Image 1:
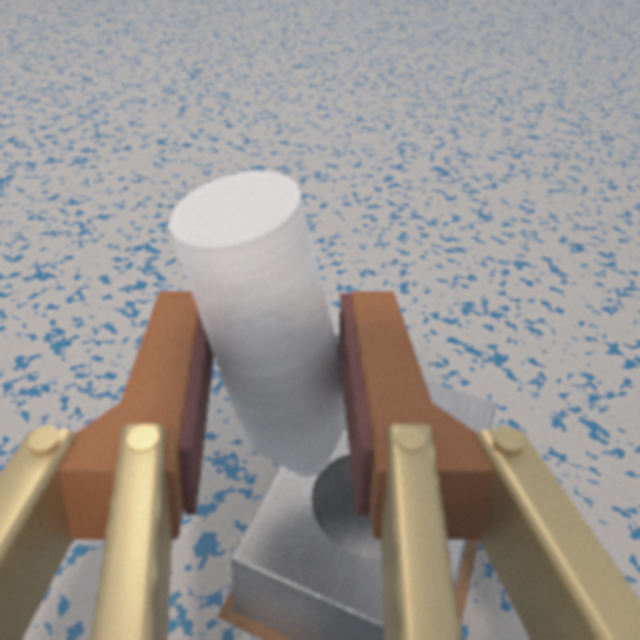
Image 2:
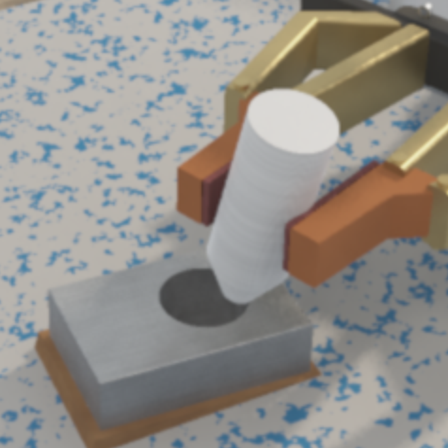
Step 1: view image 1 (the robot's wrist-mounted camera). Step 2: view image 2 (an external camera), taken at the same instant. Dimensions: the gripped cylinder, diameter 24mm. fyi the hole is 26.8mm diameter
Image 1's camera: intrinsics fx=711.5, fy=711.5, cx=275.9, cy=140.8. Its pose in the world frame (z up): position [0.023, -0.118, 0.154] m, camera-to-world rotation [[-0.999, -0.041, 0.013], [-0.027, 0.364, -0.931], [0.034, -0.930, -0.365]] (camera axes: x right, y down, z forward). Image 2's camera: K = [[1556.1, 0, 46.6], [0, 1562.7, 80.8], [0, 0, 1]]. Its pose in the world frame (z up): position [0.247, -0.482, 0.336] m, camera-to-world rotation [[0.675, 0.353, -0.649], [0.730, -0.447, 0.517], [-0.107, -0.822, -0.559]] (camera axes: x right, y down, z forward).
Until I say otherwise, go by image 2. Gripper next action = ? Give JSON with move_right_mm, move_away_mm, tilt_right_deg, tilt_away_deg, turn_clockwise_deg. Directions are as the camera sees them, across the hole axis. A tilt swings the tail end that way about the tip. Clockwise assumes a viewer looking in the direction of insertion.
{"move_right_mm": -9.8, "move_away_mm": 10.2, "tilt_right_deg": -11, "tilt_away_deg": 7, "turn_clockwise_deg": 0}
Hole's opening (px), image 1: (370, 501)
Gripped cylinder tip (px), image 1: (308, 457)
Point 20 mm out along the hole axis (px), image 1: (376, 437)
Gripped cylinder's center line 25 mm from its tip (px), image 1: (284, 374)
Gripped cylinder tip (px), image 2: (238, 290)
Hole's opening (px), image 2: (203, 297)
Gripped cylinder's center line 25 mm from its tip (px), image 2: (257, 230)
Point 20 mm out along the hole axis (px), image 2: (205, 243)
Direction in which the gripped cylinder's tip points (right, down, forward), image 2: [-0.14, 0.75, 0.65]
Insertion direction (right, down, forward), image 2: [0.03, 0.84, 0.54]
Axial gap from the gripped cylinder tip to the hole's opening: 11.8 mm
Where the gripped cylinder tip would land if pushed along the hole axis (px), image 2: (236, 321)
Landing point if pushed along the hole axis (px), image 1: (307, 494)
